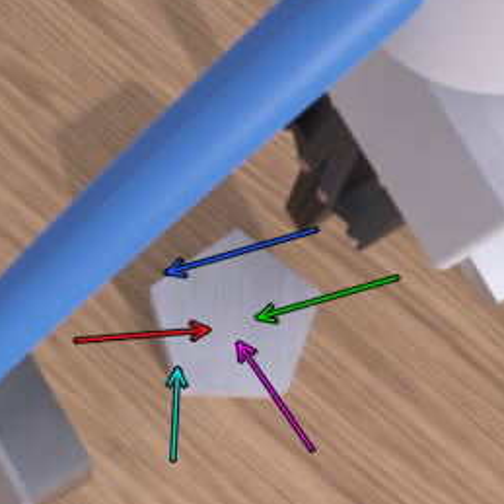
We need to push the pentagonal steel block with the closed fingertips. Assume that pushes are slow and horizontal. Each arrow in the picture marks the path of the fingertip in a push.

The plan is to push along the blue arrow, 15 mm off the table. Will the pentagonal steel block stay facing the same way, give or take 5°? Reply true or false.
false

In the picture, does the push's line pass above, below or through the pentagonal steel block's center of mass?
Above it

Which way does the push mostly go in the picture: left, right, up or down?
left

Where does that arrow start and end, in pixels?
From (316, 229) to (168, 272)
